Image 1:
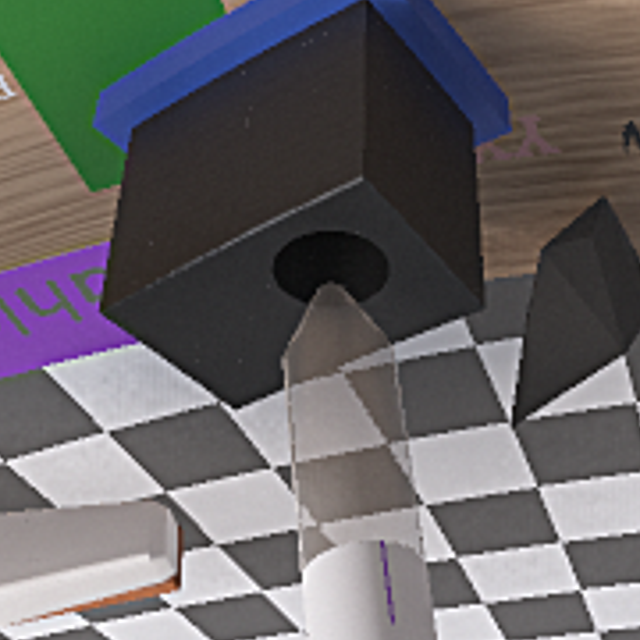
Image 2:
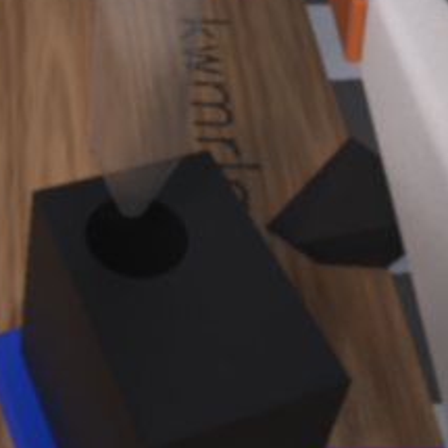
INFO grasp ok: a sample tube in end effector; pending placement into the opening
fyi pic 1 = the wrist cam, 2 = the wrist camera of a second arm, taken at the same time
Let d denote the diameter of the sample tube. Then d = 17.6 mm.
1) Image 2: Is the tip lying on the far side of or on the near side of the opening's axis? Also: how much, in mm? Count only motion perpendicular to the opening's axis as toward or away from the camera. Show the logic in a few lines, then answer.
Image 2: tip at x=131, y=209, opening at x=136, y=235
Image 1: tip at x=330, y=292, opening at x=331, y=270
Let g be the gap along the axis, d the offset away from image 2's camera, and s the offset to the right in image 2
s ≈ -1.8 mm
In image 2 it looks 4.5 mm out along the axis: 0.65 g + 0.76 d = 4.5
In image 1 it looks 0.0 mm across the axis (right is positive): 0.99 d + 0.1 s = 0.0
Solving: g = 6.7 mm, d = 0.2 mm
Answer: 0.2 mm to the far side

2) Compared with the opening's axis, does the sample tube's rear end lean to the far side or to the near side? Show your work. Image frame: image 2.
Tip at x=131, y=209
30 mm back along its center line: x=142, y=78
If it were straight, that would be at x=150, y=91
The difference has a component of 12.6 px to the far side
At about 3.91 px/mm, that's 12.6 / 3.91 = 3.2 mm
Its rear end leans asin(3.2 / 30) = 6° that way, so its tip points to the near side
Answer: far side

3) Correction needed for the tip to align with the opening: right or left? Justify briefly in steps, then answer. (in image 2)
Tip at x=131, y=209, opening at x=136, y=235
Gap along the axis ≈ 6.8 mm
Pushed straight in, it lands at x=127, y=233
Its miss has a component of 9.3 px left
Scale that way ≈ 5.23 px/mm
Offset = 9.3 / 5.23 = 1.8 mm
Answer: right

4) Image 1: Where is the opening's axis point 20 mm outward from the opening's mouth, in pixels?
x=328, y=358

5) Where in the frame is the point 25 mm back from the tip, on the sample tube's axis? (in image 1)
x=343, y=402

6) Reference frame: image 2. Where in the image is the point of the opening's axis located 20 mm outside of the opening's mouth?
x=149, y=162

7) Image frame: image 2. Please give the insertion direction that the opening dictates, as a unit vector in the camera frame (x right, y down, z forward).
[-0.11, 0.80, 0.59]

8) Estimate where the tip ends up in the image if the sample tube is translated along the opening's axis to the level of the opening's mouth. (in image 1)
x=331, y=263

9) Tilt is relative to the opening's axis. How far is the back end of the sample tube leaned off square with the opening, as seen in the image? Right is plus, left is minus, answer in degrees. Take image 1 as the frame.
6°

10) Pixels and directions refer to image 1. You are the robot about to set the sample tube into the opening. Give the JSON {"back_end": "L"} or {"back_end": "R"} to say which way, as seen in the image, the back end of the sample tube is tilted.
{"back_end": "R"}
